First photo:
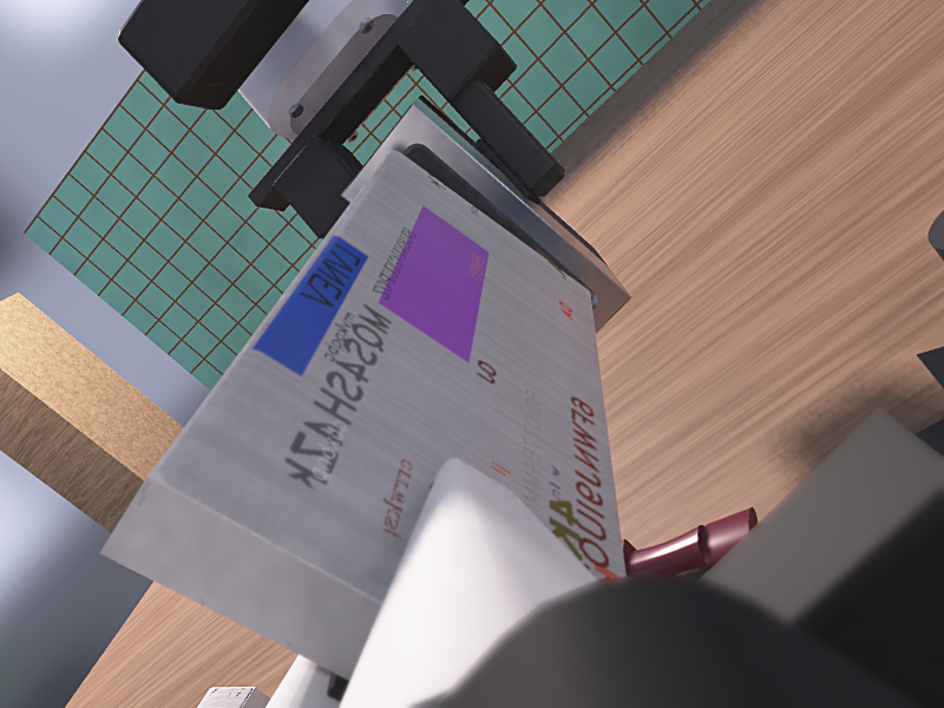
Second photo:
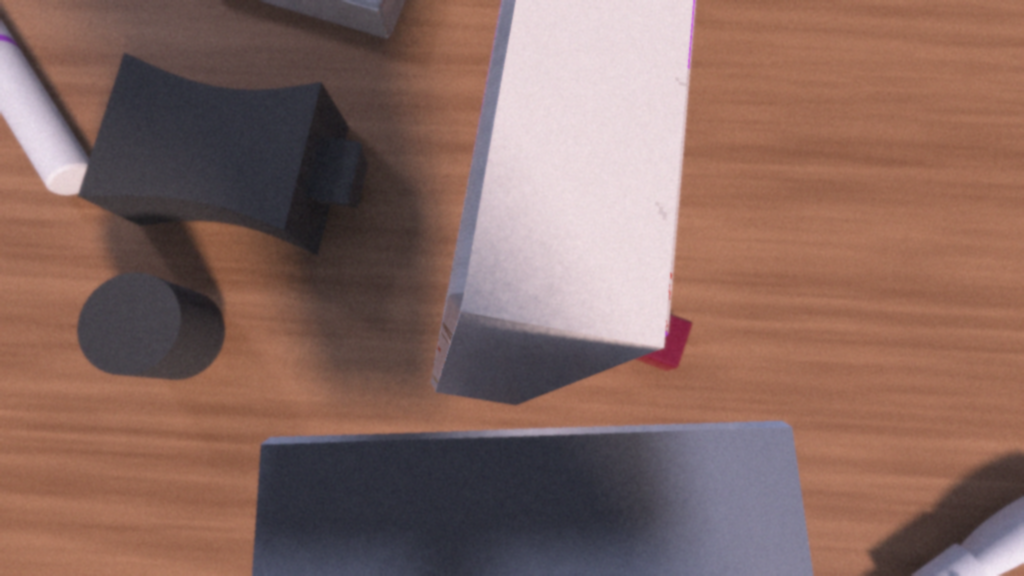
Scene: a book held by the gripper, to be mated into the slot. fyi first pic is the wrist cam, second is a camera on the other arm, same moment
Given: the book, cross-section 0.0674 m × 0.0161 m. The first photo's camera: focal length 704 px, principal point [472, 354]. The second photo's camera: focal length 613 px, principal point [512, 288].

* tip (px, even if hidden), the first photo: [480, 244]
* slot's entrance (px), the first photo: [491, 248]
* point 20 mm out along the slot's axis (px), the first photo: [494, 266]
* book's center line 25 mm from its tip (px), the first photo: [472, 282]
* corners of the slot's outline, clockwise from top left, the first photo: [416, 143], [597, 300], [557, 341], [377, 192]
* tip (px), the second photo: [500, 379]
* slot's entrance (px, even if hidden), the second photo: [500, 438]
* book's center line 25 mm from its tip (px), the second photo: [529, 190]
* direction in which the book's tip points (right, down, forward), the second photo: [-0.15, 0.95, -0.27]
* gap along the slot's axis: 7 mm
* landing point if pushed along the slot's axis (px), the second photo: [501, 437]
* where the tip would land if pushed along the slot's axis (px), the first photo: [479, 238]
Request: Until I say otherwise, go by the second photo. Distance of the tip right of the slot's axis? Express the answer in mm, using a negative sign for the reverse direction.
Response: 0
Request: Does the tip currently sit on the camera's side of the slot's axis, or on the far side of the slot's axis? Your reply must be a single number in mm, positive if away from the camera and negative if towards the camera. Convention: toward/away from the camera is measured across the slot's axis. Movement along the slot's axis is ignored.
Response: -4
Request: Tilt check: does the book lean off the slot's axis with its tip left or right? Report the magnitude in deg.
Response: 10 deg left
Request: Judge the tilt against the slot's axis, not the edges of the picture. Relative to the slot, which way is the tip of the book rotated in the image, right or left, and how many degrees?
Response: Left, 10 degrees
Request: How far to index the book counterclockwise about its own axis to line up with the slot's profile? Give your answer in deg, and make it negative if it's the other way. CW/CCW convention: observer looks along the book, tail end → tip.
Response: -5
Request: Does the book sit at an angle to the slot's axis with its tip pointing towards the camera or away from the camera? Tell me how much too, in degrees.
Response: 1 deg towards
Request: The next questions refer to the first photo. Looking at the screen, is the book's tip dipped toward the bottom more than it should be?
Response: No
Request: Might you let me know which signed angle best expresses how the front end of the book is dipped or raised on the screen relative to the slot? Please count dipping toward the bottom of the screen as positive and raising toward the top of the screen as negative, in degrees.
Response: -8°
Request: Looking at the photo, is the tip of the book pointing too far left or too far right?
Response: It's pointing too far right.
